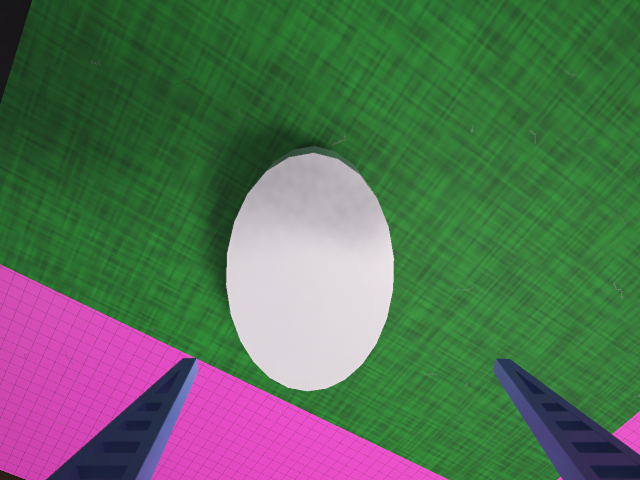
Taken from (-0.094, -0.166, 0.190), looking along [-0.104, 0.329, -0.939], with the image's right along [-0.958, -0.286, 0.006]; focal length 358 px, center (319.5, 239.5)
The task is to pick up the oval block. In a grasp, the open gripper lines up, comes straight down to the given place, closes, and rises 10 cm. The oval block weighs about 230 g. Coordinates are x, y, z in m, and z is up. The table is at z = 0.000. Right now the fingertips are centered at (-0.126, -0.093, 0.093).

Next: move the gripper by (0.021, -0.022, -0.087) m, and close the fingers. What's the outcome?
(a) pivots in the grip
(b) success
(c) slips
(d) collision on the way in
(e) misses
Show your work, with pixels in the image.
Open fingertips: (217, 212) and (402, 213)
Their height above the table: 0.006 m
Way in: clear.
The fingers overlap it by 0.025 m from their tips.
Width at the pads: 0.073 m
Once gripped, the pads press on it about 15° from head-on.
Weight: about 230 g
Center of mass: (310, 273), 0.031 m horizontally from the middle of where it's gripped
The pads can hold that.
Answer: b

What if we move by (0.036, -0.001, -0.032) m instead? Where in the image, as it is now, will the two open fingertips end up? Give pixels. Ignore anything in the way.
(135, 289) and (378, 290)

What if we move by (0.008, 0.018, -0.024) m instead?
(189, 355) and (429, 355)

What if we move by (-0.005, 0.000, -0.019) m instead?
(226, 334) and (484, 335)
